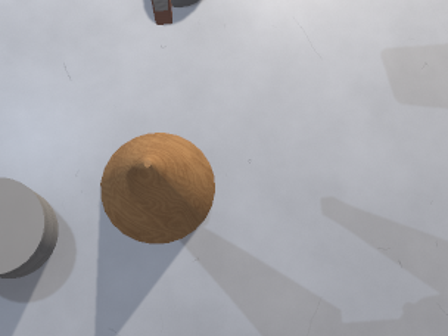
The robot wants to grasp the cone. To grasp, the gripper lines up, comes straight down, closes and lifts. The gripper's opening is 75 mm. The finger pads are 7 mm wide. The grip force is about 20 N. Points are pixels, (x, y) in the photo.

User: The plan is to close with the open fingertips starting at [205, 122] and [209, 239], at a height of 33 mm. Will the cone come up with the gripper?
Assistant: No.
